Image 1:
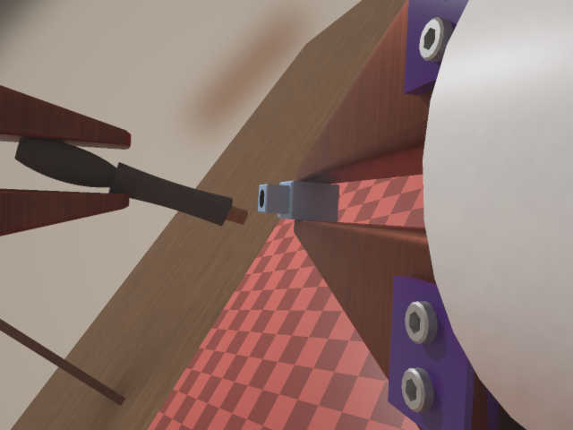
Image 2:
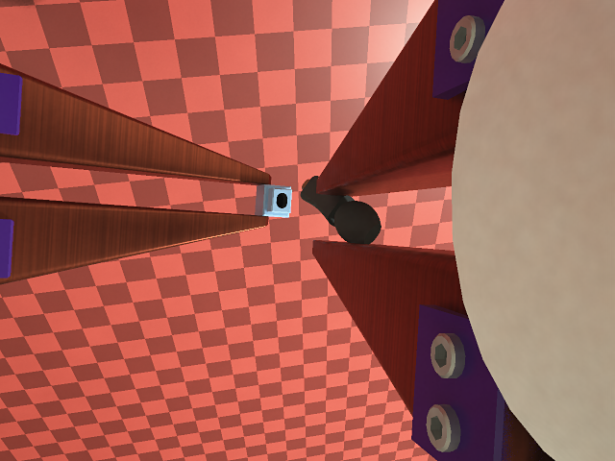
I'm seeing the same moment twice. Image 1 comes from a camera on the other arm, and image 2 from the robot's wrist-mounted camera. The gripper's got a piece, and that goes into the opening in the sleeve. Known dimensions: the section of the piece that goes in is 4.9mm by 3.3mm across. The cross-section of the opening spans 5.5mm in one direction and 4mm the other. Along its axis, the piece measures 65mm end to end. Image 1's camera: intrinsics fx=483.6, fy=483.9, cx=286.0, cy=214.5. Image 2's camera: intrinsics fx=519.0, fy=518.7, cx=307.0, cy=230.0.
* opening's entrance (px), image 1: [261, 198]
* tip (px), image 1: [244, 217]
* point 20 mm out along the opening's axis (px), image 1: [196, 194]
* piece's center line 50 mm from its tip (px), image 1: [79, 167]
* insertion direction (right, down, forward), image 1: [0.92, 0.05, 0.39]
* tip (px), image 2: [307, 185]
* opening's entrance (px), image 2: [282, 200]
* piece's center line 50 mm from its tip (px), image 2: [352, 219]
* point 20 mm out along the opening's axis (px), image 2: [296, 199]
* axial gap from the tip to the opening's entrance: 2 mm
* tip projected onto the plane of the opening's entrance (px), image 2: [305, 185]
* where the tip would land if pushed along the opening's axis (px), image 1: [251, 218]
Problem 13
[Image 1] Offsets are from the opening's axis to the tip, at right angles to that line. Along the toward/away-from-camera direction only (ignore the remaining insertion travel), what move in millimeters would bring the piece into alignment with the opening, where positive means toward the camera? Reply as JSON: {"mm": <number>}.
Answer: {"mm": 8}
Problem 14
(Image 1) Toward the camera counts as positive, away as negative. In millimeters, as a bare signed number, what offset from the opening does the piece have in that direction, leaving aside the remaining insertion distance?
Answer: -8
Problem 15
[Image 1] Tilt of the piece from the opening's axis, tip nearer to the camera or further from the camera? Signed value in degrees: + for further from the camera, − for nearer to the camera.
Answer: 1
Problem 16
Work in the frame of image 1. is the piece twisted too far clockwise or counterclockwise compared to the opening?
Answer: clockwise
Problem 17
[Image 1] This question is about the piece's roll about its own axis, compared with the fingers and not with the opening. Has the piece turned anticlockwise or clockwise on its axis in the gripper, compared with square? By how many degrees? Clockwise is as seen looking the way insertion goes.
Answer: clockwise, 30 deg
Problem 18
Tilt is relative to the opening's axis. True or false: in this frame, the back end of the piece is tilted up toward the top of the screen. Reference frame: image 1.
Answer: True
